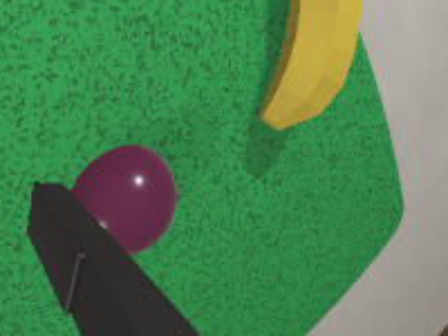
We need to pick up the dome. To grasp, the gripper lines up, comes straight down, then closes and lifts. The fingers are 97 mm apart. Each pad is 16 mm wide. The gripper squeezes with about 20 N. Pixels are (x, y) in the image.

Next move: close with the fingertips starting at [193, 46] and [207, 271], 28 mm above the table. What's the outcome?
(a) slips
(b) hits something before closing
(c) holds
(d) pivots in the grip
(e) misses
e
